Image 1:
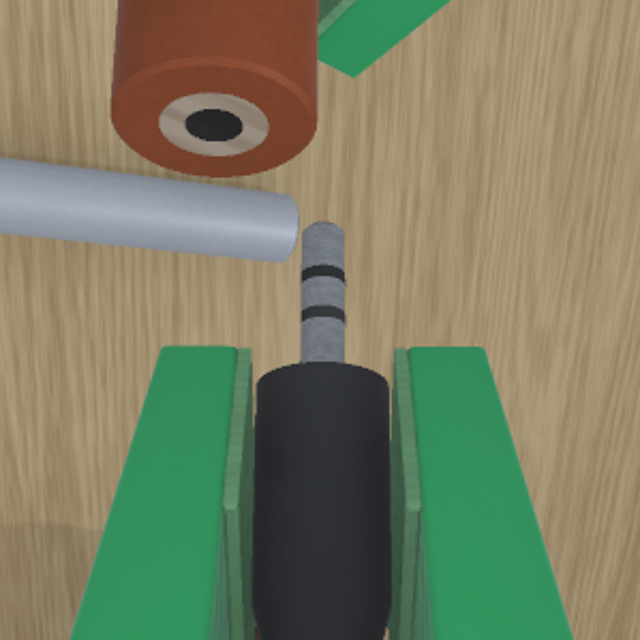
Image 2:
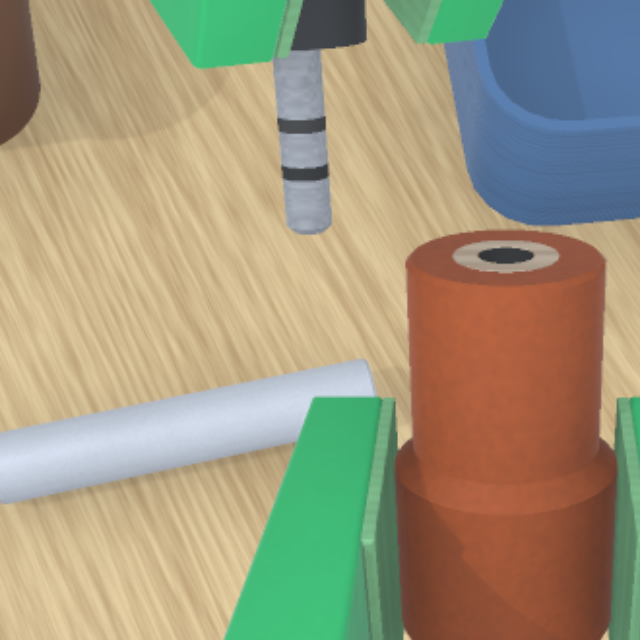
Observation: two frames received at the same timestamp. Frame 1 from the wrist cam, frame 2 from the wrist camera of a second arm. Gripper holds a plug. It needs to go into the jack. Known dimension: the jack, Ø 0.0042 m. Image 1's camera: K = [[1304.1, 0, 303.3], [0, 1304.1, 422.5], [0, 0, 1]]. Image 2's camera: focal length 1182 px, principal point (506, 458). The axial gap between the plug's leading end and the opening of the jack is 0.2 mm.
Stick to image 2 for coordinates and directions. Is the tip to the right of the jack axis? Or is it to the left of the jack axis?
Left

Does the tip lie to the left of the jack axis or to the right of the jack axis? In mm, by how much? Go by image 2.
Left, 14.6 mm

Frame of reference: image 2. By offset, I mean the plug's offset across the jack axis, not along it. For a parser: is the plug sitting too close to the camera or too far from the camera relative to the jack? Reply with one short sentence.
It is too far from the camera.

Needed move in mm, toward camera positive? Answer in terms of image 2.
7.5 mm

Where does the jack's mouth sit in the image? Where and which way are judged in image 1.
(214, 125)

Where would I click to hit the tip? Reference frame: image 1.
(323, 228)

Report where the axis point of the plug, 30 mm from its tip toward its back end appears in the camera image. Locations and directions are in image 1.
(321, 591)

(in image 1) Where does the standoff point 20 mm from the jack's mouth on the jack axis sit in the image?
(203, 385)

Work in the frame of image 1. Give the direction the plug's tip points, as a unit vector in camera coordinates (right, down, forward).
[0.01, -0.93, 0.36]

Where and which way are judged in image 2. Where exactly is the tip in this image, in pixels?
(309, 230)

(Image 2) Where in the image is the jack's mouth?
(506, 255)

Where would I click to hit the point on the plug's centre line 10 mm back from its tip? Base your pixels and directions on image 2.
(299, 97)

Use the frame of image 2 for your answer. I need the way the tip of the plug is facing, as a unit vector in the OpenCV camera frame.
[0.00, 0.89, 0.45]

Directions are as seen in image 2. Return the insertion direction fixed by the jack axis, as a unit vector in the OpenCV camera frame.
[0.00, 0.89, 0.45]

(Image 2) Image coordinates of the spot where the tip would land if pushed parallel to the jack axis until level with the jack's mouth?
(310, 232)

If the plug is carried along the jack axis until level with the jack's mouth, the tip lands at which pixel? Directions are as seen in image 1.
(323, 227)
